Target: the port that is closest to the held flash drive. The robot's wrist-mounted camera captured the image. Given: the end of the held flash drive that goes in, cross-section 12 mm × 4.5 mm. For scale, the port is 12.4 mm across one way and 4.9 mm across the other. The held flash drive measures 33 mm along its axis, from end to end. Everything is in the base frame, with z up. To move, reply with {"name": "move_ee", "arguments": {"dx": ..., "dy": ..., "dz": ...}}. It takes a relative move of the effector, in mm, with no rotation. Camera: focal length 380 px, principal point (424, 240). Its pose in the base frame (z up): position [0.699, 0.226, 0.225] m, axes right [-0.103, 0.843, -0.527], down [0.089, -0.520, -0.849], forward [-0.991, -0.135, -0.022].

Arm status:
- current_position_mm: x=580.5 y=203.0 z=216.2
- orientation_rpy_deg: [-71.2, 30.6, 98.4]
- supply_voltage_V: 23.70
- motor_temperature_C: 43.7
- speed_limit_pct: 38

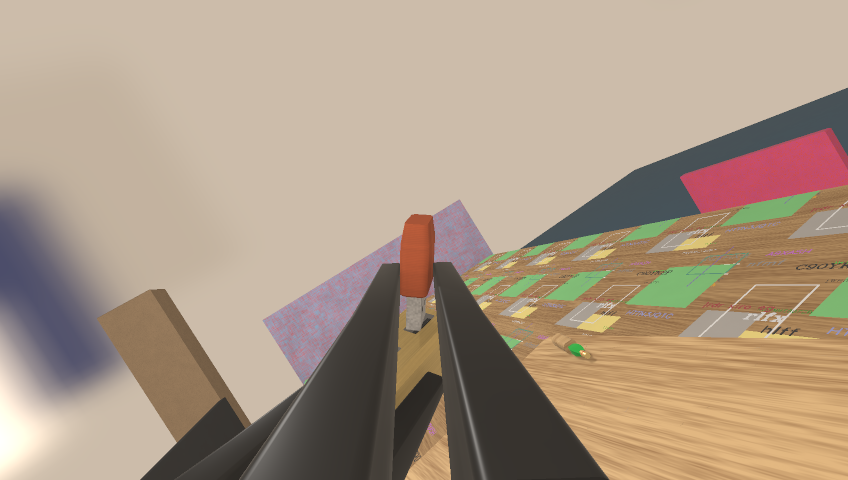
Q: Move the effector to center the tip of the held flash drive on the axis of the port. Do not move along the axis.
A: {"name": "move_ee", "arguments": {"dx": -1.7, "dy": 1.0, "dz": -0.1}}
